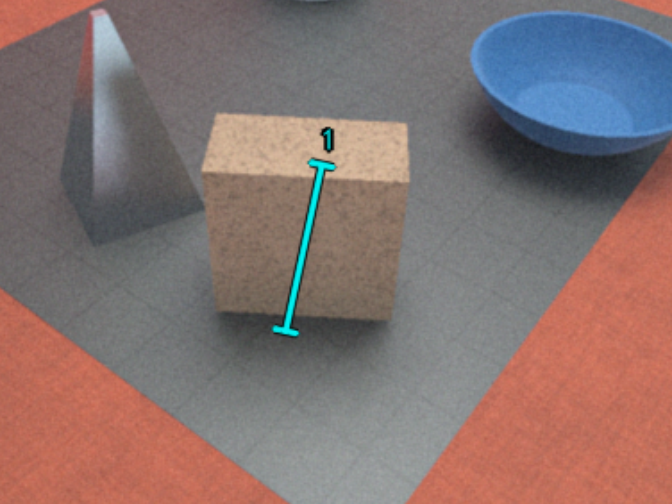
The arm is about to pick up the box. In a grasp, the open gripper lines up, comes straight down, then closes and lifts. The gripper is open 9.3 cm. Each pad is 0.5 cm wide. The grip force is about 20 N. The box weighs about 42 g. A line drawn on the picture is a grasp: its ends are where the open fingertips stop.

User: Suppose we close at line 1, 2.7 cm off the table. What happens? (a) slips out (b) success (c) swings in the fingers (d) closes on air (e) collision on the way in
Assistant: b
